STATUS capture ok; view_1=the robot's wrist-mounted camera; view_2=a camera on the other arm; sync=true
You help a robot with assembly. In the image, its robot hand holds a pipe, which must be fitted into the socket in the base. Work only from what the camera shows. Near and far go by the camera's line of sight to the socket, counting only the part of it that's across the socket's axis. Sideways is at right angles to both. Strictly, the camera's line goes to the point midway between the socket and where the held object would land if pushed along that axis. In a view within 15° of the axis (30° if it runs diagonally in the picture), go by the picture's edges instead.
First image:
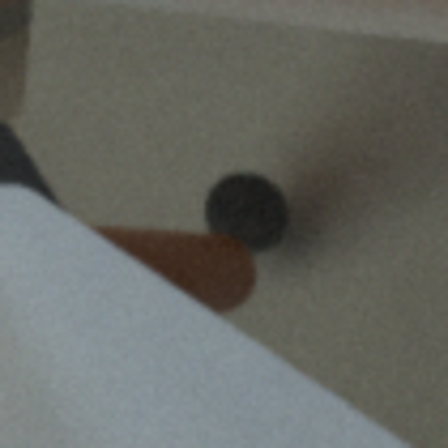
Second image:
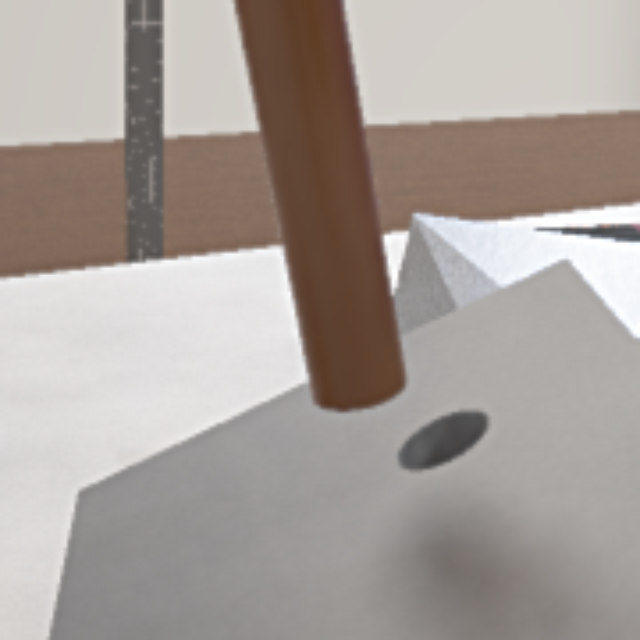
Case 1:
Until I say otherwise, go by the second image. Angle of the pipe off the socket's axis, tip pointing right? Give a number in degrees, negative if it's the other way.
-15

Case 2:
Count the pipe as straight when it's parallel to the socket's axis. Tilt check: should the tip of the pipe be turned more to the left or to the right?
right
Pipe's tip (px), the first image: [214, 274]
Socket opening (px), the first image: [245, 213]
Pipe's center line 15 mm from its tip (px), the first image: [167, 274]
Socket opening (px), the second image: [443, 439]
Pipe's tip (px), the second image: [360, 388]
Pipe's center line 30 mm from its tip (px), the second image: [303, 78]
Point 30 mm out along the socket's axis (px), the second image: [309, 168]
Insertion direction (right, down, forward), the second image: [0.35, 0.87, 0.36]
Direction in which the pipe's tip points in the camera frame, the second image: [0.09, 0.93, 0.35]
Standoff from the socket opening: 9.1 mm
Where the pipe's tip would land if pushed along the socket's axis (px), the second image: [400, 466]
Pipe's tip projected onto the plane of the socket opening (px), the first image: [248, 255]

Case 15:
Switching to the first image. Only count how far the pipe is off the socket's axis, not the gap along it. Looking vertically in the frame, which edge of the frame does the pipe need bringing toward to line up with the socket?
The top edge
